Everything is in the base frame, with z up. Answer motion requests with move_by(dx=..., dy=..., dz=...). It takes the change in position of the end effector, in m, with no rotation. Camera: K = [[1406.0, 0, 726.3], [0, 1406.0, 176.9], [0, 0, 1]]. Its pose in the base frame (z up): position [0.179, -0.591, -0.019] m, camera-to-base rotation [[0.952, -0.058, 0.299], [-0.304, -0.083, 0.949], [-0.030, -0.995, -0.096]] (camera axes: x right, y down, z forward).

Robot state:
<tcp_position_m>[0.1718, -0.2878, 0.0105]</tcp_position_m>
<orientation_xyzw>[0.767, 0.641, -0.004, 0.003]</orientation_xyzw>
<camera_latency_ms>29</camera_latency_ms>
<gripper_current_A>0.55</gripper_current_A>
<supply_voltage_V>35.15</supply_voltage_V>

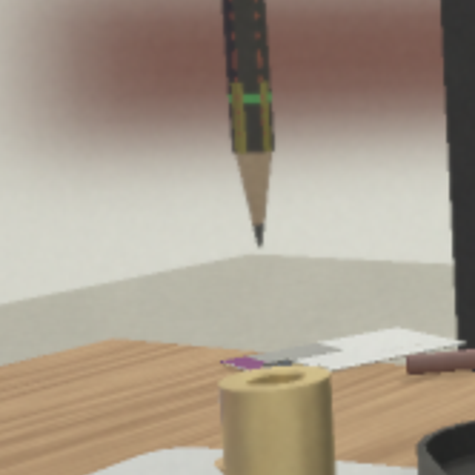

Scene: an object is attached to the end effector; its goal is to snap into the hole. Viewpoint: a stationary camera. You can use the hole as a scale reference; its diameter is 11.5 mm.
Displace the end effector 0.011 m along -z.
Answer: move_by(dx=0.0000, dy=0.0000, dz=-0.0110)
